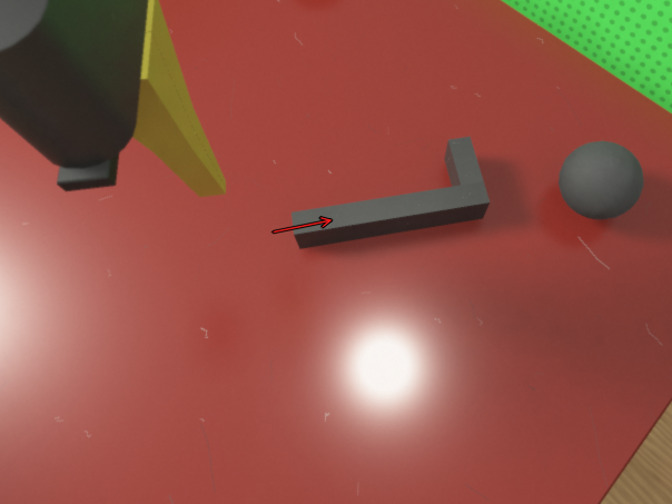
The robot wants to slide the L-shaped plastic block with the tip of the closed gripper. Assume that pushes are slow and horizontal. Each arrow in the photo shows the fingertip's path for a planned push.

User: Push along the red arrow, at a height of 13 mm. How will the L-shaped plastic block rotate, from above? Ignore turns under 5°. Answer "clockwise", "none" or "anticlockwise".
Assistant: none
